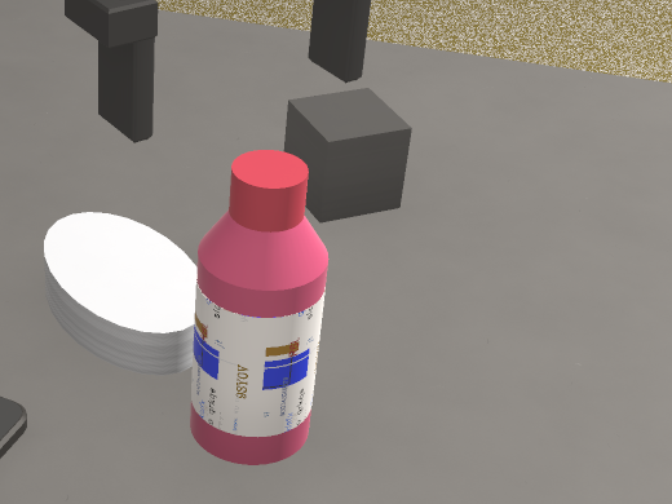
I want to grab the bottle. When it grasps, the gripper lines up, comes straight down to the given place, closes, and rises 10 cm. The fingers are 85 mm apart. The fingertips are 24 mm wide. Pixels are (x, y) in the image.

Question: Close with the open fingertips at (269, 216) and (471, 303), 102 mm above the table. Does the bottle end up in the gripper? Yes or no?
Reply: No
